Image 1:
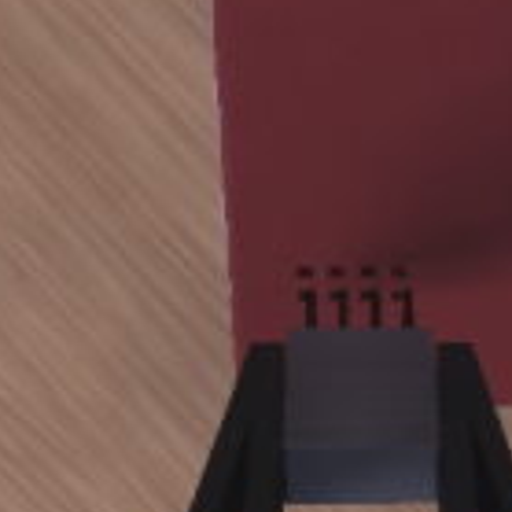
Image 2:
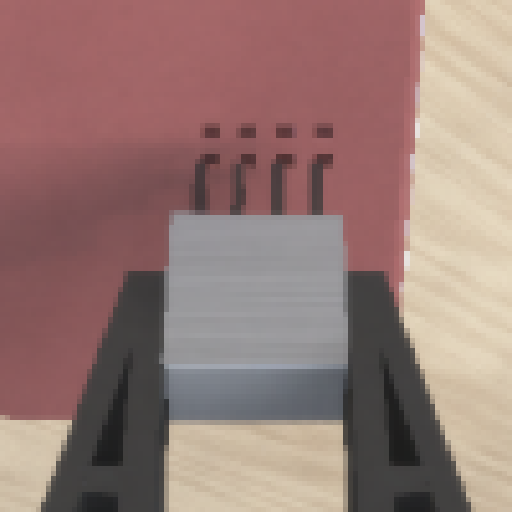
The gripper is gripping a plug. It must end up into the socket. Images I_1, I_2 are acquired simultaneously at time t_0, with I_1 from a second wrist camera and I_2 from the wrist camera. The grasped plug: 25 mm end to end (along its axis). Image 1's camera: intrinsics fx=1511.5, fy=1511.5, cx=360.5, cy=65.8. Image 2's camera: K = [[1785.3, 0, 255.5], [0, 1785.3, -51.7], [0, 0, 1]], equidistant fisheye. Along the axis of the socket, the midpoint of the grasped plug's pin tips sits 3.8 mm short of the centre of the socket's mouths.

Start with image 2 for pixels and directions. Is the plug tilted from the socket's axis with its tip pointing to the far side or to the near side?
near side
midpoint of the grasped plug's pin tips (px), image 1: (359, 305)
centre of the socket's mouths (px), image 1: (352, 284)
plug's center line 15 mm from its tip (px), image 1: (360, 401)
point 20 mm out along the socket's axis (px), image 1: (352, 418)
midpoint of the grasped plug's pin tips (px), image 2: (257, 178)
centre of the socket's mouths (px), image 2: (265, 147)
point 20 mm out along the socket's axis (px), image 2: (266, 303)
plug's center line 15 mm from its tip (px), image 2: (256, 302)
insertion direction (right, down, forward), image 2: [0.00, -0.58, 0.81]
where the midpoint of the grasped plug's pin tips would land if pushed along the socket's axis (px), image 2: (257, 150)
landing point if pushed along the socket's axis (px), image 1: (359, 282)
